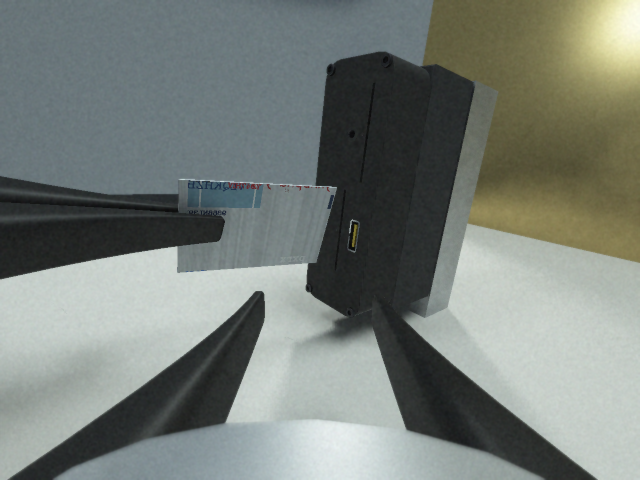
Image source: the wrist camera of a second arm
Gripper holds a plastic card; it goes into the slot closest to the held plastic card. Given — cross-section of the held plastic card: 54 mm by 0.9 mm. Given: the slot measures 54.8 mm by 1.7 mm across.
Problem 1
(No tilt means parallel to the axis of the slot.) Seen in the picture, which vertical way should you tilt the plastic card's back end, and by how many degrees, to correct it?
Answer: Down, 4°
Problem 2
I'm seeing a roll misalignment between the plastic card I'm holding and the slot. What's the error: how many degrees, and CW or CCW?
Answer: 16° CW
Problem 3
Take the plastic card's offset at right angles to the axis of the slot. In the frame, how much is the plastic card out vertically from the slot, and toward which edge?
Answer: 3.7 mm, toward the top edge
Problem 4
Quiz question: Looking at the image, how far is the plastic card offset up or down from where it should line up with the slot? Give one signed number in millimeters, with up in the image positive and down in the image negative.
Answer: +3.7 mm
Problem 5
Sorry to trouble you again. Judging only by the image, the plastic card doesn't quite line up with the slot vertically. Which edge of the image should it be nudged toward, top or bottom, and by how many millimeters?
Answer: Bottom, 3.7 mm
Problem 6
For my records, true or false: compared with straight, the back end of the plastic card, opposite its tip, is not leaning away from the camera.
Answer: False
